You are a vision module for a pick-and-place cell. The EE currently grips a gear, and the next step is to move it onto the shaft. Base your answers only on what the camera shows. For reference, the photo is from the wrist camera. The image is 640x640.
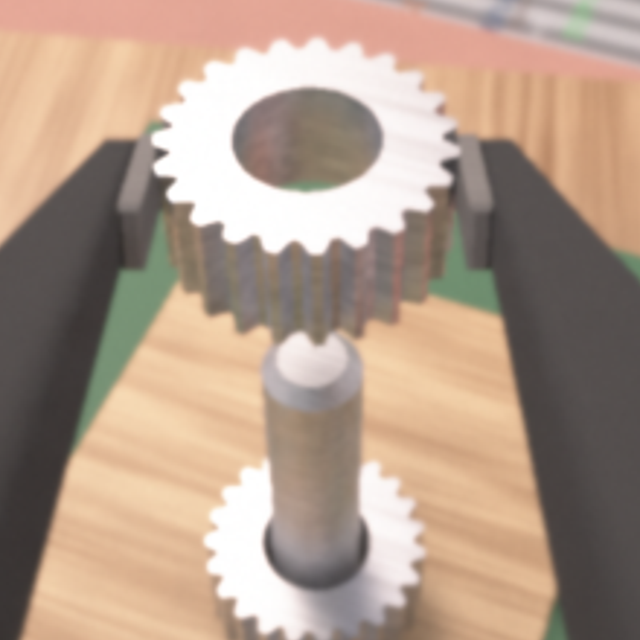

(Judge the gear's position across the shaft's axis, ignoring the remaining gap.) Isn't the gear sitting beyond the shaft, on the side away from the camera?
Yes
